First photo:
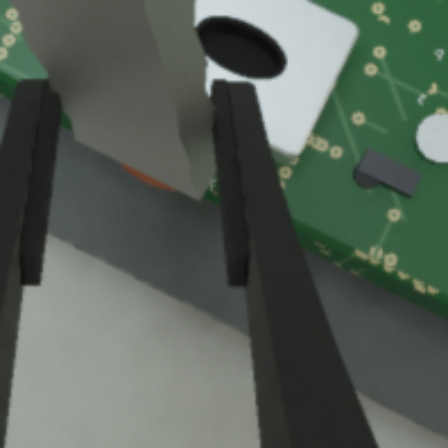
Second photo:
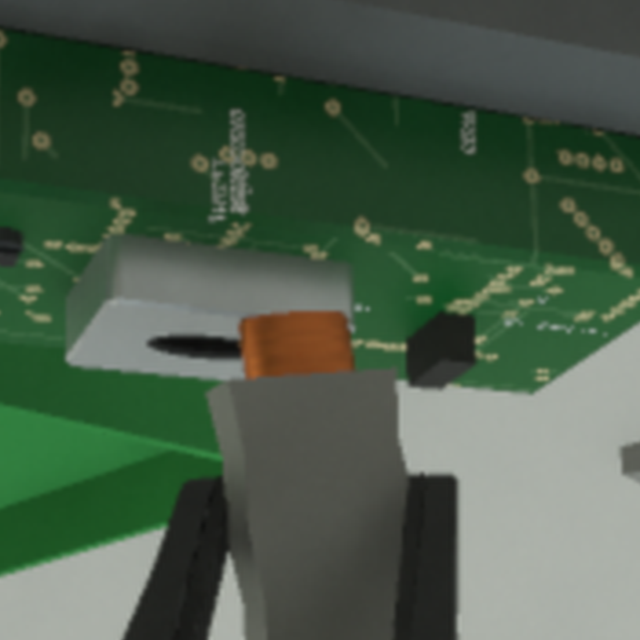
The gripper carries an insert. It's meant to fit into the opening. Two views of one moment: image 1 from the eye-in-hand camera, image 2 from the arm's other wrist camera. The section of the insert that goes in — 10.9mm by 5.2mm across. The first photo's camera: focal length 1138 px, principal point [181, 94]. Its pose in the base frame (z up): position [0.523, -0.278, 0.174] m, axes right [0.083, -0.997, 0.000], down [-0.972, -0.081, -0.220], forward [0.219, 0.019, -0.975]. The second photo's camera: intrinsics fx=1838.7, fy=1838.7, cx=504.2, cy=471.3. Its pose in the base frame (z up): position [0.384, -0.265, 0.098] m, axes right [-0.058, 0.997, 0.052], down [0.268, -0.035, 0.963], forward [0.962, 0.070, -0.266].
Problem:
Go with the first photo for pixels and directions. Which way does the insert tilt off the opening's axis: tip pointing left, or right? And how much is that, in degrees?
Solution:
right, 5°
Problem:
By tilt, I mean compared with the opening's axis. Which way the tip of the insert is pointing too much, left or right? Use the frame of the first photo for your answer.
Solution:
It points too much to the right.
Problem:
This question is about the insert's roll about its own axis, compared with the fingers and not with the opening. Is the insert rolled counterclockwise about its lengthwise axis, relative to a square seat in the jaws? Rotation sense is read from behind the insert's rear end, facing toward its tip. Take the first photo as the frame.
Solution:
no
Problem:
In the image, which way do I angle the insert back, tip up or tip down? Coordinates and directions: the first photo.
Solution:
Tip up
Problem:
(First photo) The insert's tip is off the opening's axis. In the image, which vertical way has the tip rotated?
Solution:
Down
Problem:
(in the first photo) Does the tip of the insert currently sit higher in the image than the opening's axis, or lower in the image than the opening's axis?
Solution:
lower
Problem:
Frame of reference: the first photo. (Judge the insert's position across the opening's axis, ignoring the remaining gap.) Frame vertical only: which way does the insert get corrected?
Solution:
Toward the top
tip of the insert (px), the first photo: [155, 164]
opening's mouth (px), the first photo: [240, 47]
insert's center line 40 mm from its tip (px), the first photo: [103, 16]
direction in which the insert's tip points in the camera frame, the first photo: [0.09, 0.39, 0.92]
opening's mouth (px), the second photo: [208, 347]
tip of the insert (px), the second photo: [293, 316]
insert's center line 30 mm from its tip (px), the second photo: [338, 638]
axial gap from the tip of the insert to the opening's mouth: 3.1 mm
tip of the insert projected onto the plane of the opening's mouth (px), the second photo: [292, 286]
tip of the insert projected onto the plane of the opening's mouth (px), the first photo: [155, 168]
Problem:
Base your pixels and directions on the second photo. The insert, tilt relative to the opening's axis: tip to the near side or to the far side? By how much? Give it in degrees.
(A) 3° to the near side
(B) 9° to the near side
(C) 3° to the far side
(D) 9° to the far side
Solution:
B
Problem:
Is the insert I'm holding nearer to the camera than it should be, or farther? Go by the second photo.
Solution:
It's nearer than it should be.
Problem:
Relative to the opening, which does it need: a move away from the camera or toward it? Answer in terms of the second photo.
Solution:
away
